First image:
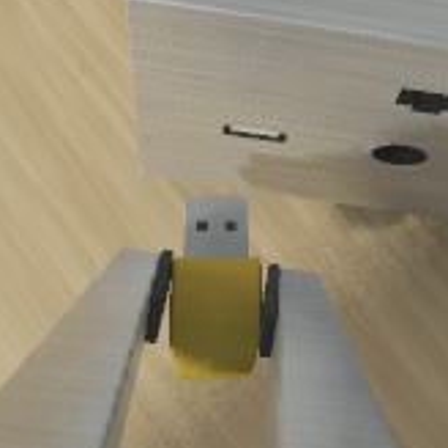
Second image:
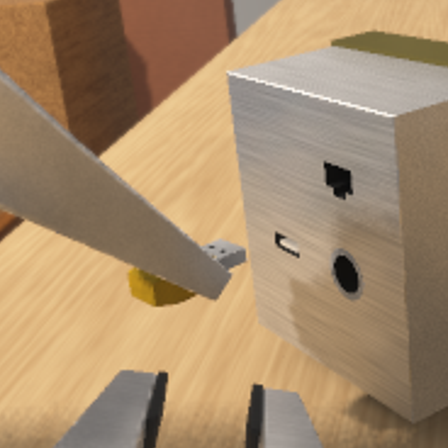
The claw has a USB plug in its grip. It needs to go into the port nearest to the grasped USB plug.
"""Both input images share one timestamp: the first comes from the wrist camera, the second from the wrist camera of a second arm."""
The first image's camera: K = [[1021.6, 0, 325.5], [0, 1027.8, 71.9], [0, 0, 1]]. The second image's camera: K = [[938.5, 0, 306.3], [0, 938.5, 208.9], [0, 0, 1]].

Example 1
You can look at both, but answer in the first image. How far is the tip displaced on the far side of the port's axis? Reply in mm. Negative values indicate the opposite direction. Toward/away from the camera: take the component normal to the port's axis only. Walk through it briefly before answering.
The first image: tip at (216, 200), port at (254, 134)
The second image: tip at (233, 249), port at (286, 244)
Let g be the gap along the axis, d the offset away from the first image's camera, and s the offset to the right in the first image
s ≈ -5.5 mm
In the first image it looks 13.3 mm out along the axis: 0.93 g + 0.36 d + 0.01 s = 13.3
In the second image it looks -3.9 mm across the axis (down is positive): 0.9 d + 0.44 s = -3.9
Solving: g = 15.0 mm, d = -1.6 mm
Final answer: -1.6

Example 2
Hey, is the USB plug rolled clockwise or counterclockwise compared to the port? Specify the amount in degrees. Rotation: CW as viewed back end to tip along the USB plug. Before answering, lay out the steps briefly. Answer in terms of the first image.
Across its tip, its midline runs from (184, 200) to (248, 200)
Matched to the port, that would run from (184, 200) to (248, 200)
So it's rolled about 0°
Final answer: 0°

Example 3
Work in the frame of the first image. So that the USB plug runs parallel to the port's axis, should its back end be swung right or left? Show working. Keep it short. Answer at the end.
Tip at (216, 200)
30 mm back along its center line: (214, 363)
If it were straight, that would be at (191, 362)
The difference has a component of 22.9 px right
At about 5.64 px/mm, that's 22.9 / 5.64 = 4.1 mm
Its back end leans asin(4.1 / 30) = 8° that way, so its tip points left
Final answer: left

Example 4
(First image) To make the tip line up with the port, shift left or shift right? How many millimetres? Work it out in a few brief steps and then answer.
Tip at (216, 200), port at (254, 134)
Gap along the axis ≈ 15.0 mm
Pushed straight in, it lands at (227, 127)
Its miss has a component of 27.9 px left
Scale that way ≈ 5.08 px/mm
Offset = 27.9 / 5.08 = 5.5 mm
Final answer: right, 5.5 mm
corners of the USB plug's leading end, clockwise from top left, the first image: (184, 196), (248, 196), (247, 203), (184, 203)
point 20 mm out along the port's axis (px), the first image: (241, 232)
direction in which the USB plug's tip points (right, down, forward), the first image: [-0.03, -0.91, 0.41]
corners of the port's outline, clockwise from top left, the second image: (274, 231), (298, 242), (299, 258), (276, 246)
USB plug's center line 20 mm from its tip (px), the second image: (178, 273)
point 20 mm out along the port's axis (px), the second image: (229, 265)
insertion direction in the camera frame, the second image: [0.82, -0.28, 0.51]
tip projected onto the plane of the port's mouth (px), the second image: (276, 234)

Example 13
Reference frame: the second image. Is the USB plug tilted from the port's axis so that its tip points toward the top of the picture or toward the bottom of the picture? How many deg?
up, 3°

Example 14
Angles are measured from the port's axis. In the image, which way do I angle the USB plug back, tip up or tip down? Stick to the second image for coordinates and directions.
Tip down
